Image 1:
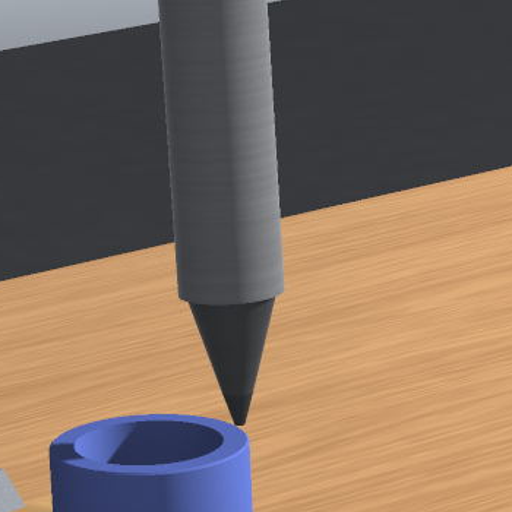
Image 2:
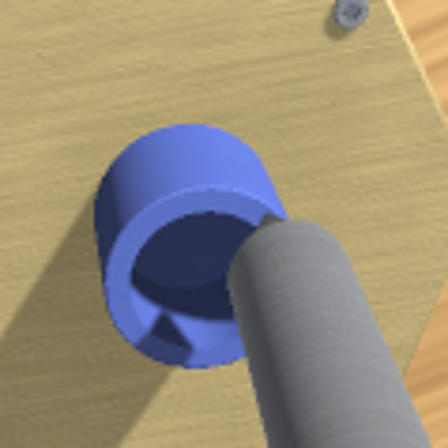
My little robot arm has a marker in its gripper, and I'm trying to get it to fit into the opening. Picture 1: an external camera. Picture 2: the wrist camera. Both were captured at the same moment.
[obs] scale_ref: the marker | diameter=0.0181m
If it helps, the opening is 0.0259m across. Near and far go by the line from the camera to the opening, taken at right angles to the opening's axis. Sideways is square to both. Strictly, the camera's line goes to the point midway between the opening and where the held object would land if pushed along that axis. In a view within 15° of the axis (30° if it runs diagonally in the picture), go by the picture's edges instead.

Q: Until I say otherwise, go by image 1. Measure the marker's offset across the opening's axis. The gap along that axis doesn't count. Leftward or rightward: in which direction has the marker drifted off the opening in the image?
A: Rightward
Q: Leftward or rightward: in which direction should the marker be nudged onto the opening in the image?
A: Leftward
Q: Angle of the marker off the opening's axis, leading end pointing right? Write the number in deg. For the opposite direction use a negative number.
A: 1
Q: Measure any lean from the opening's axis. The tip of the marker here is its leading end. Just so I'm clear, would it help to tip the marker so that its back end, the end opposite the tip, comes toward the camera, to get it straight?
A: Yes
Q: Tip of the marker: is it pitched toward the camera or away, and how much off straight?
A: Toward, 2°
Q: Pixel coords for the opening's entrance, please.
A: (148, 442)
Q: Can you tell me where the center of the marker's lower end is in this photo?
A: (239, 424)
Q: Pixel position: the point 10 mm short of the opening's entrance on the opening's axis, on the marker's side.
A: (145, 386)
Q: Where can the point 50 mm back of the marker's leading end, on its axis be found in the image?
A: (221, 138)
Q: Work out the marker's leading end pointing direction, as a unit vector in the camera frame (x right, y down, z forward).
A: [0.09, 0.98, 0.20]
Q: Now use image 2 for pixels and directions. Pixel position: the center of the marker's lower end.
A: (267, 217)
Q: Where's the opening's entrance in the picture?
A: (203, 282)
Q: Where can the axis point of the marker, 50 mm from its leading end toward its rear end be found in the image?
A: (316, 358)
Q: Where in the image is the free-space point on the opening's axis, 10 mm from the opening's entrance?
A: (211, 307)
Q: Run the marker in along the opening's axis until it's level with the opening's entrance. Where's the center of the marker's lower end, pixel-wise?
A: (265, 212)
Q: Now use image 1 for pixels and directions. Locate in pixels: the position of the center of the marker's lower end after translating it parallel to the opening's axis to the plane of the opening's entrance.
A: (240, 437)
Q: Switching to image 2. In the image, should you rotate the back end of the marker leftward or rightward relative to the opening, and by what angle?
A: Rightward, 2°
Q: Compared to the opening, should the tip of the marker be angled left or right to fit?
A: Left.
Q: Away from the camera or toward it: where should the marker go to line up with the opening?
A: Away from it
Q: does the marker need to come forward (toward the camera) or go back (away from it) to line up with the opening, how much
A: back, 8.1 mm
